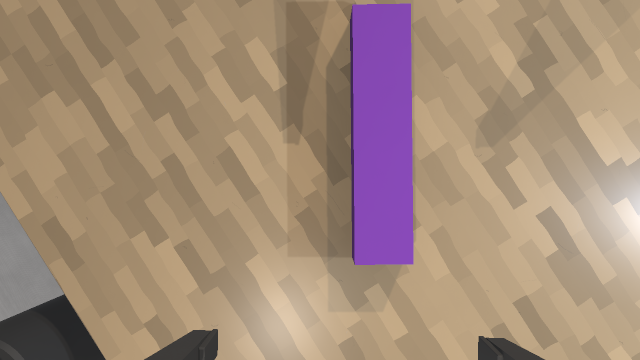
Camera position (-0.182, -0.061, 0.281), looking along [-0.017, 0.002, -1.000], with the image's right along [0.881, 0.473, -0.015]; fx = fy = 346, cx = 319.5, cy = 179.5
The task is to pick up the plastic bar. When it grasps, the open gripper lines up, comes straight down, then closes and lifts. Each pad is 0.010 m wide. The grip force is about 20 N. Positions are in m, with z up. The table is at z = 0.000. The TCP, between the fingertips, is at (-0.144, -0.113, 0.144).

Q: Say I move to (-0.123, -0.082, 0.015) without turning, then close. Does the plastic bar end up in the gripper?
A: Yes.

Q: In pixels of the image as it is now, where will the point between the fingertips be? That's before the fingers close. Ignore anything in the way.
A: (379, 244)

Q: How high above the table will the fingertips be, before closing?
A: 0.015 m
